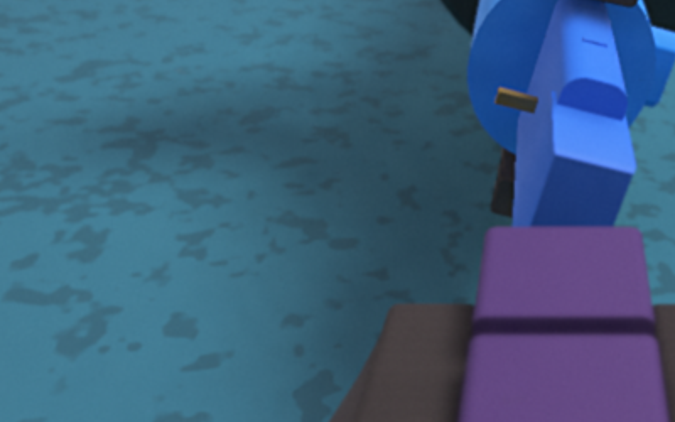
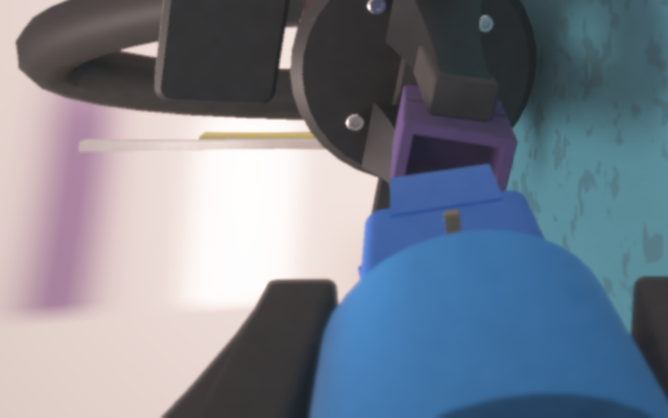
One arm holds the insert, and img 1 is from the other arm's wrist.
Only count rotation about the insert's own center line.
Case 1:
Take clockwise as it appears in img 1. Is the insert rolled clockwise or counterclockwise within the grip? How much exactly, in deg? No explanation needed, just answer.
clockwise, 5°
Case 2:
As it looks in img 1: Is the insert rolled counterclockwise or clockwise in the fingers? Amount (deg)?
clockwise, 5°
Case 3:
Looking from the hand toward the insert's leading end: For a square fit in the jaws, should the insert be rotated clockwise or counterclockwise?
clockwise
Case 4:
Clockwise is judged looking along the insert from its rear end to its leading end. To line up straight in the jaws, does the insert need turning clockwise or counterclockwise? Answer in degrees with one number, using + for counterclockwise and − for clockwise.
-5
